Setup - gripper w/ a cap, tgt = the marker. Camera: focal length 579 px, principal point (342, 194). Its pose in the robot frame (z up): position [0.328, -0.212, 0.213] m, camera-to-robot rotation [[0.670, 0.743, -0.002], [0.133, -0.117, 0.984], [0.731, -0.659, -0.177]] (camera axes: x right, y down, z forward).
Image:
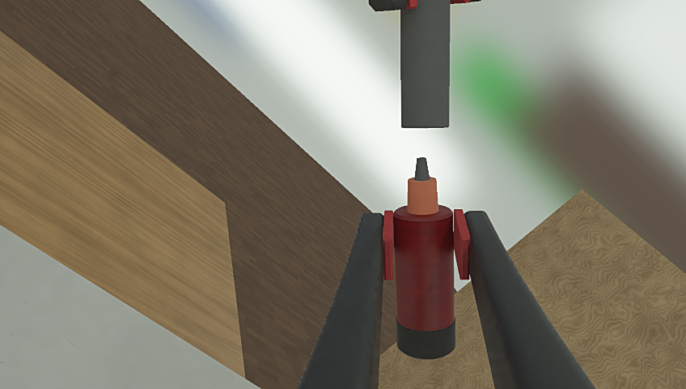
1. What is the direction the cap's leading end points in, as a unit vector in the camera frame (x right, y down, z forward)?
[0.01, 0.99, 0.13]
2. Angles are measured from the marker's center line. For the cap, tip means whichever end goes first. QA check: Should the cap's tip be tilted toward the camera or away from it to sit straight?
The tip should be tilted 6° away from the camera.
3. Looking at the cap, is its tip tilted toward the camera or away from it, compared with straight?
toward
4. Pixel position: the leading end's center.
(424, 127)
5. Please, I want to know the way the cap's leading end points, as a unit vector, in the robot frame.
[0.75, 0.02, -0.67]
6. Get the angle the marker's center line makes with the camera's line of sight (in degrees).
80
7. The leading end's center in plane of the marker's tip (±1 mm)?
No
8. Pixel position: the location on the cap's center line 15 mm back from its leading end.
(425, 62)
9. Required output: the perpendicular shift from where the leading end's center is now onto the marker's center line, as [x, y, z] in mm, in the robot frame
[0.2, -8.7, -1.4]
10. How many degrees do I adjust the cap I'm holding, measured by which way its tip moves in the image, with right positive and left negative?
2°
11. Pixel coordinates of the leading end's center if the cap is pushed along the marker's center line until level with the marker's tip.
(425, 151)
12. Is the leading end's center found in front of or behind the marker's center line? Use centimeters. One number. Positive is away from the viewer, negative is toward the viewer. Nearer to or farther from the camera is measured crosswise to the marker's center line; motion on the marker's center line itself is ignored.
0.88
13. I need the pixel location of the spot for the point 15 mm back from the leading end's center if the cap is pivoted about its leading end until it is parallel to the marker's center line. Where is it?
(423, 62)
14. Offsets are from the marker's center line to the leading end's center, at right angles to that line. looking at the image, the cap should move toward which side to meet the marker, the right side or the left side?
the left side
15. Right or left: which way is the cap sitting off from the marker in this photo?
right
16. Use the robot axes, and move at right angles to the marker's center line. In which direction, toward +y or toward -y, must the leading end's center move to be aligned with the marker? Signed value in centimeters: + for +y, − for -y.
-0.87
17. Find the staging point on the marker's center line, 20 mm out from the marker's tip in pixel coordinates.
(419, 66)
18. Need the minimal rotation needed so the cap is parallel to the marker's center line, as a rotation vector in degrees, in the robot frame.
[4, -2, 5]
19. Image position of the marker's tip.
(421, 158)
